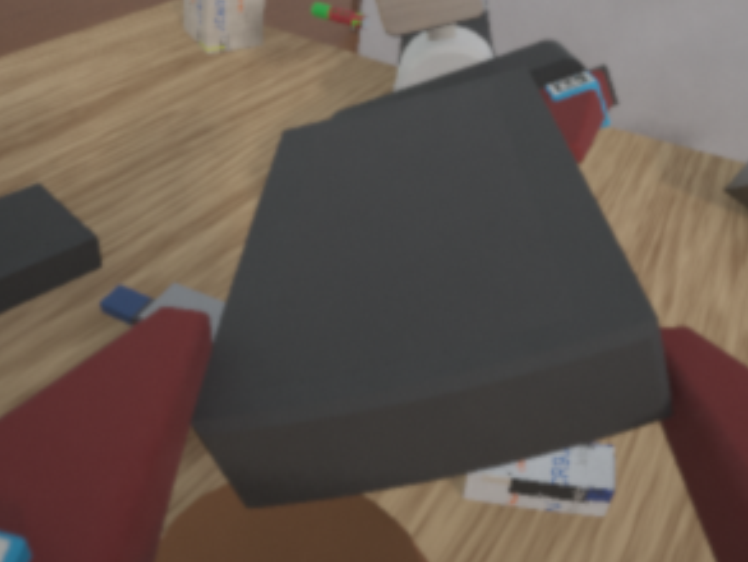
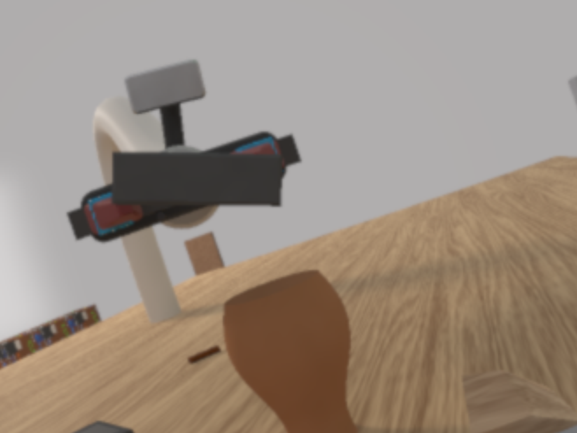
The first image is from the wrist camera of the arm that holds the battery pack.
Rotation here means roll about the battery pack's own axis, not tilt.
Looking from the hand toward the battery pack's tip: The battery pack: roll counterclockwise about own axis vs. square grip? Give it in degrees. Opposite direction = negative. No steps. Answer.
20
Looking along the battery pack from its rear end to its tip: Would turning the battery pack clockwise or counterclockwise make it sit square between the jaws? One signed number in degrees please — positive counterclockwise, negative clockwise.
-20
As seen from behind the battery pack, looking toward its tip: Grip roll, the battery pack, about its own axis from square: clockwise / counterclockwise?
counterclockwise
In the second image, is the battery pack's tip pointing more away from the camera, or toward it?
toward
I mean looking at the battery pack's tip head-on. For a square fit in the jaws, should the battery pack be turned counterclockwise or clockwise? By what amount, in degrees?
counterclockwise, 20°
